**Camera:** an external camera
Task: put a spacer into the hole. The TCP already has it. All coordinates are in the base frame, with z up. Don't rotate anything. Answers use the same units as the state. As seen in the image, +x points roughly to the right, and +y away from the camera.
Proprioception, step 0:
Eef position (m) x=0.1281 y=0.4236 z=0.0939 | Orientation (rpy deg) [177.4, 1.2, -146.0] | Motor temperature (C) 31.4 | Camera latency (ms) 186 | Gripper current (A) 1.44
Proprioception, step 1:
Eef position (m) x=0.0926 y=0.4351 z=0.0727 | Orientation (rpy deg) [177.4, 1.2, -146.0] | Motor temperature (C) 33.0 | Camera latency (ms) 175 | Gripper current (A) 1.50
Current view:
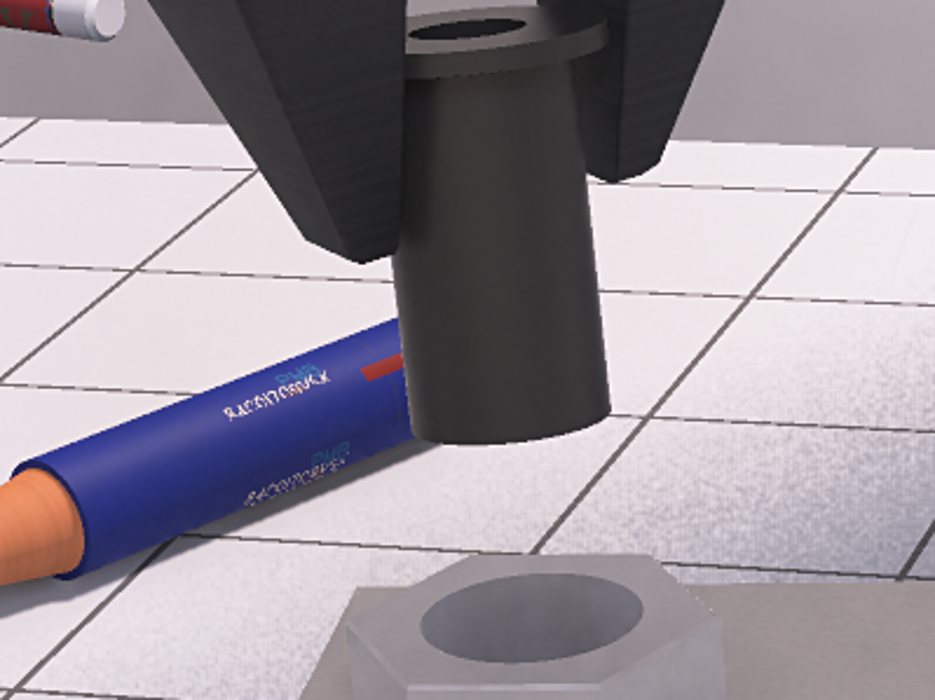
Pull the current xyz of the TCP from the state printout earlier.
x=0.0926 y=0.4351 z=0.0727
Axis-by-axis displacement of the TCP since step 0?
x=-0.0355 y=0.0115 z=-0.0212
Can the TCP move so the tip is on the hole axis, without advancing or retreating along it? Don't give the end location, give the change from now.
x=0.0002 y=-0.0056 z=0.0000
